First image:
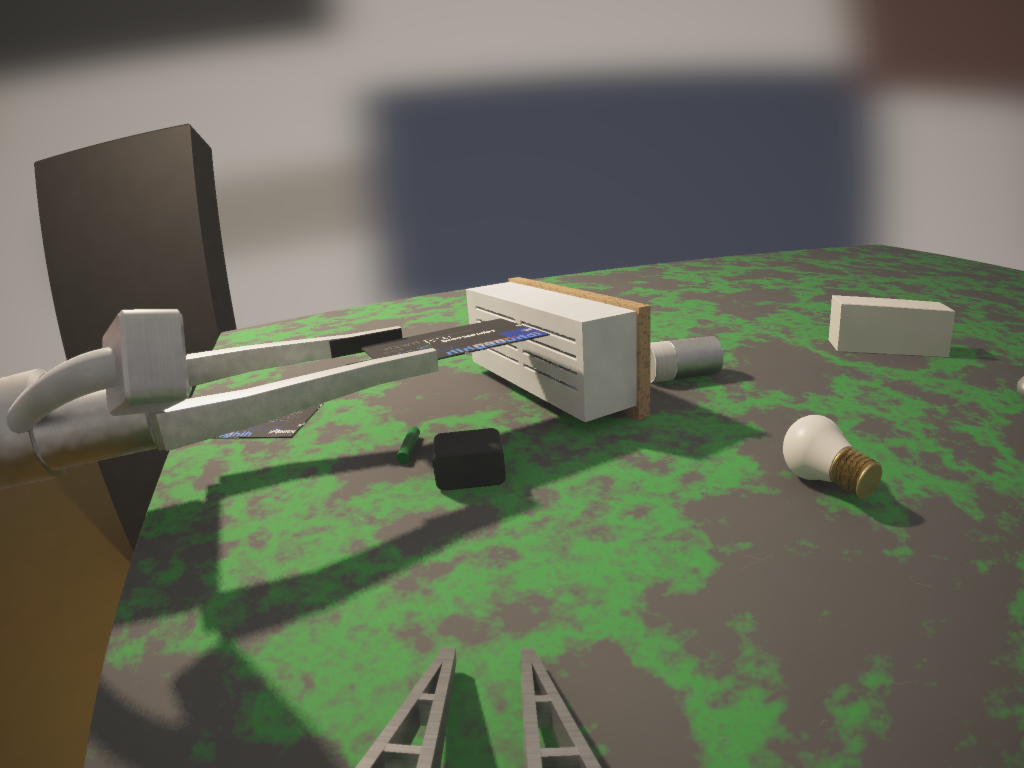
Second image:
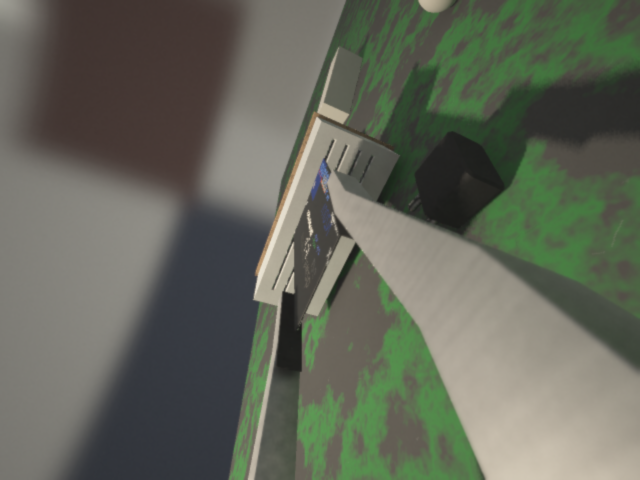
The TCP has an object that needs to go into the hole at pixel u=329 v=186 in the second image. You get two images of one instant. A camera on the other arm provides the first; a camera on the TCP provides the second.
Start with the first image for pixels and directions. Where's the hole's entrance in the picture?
[546, 346]
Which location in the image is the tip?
[523, 326]
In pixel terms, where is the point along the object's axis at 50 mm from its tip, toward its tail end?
[439, 343]
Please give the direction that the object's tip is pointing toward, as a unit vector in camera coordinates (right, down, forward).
[0.88, -0.22, 0.42]
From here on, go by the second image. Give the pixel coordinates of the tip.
[308, 199]
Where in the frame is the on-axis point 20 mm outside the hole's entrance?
[333, 196]
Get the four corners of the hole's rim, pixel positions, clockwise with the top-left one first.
[345, 146], [347, 147], [315, 221], [313, 221]
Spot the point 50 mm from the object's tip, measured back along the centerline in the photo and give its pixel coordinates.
[313, 234]
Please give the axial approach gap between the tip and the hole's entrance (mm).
7 mm
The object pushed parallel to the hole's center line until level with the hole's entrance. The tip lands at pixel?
[307, 195]
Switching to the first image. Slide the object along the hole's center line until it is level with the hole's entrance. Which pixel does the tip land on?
[535, 323]
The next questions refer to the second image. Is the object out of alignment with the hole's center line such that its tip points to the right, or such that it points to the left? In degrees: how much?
0°
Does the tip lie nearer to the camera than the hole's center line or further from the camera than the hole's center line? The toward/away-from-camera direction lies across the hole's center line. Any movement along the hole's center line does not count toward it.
Further
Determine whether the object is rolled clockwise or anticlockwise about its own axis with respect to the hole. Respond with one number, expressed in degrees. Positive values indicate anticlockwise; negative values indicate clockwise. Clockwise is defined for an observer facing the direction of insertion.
1
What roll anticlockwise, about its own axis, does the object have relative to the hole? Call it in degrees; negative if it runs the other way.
1
